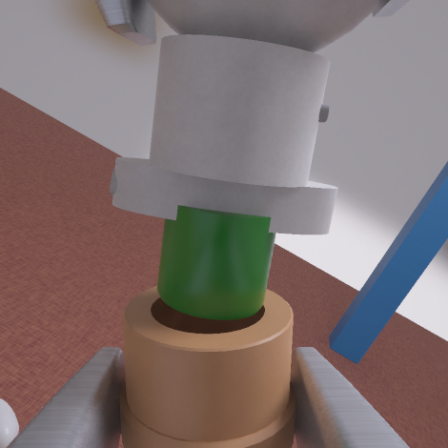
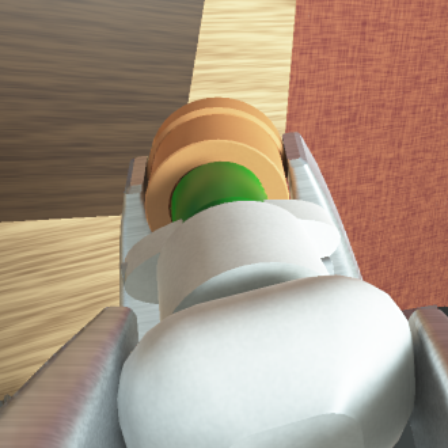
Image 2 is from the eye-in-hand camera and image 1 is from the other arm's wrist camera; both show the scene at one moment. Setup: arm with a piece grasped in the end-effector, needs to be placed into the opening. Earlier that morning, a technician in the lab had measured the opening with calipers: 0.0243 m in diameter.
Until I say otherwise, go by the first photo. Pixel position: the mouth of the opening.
x=207, y=307
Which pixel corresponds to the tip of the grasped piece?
x=209, y=296
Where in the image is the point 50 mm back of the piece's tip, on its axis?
x=245, y=52
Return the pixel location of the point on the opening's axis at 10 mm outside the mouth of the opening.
x=207, y=262
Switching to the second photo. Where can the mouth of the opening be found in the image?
x=217, y=207
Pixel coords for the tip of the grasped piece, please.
x=218, y=203
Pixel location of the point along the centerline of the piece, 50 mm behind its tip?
x=256, y=333
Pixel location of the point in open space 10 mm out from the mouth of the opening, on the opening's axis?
x=217, y=227
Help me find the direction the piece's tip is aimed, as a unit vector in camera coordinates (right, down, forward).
[-0.21, -0.33, 0.92]
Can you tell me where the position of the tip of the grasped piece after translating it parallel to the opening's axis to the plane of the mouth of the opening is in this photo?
x=218, y=200
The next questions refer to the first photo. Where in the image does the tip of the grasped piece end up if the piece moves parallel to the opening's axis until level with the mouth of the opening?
x=209, y=303
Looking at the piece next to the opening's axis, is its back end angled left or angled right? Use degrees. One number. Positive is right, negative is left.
8
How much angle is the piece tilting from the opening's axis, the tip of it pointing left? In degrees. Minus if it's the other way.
8
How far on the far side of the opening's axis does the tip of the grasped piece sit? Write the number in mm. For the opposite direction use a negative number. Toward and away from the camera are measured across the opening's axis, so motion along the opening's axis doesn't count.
1.9
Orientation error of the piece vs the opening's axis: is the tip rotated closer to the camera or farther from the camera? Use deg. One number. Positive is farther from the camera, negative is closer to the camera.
0
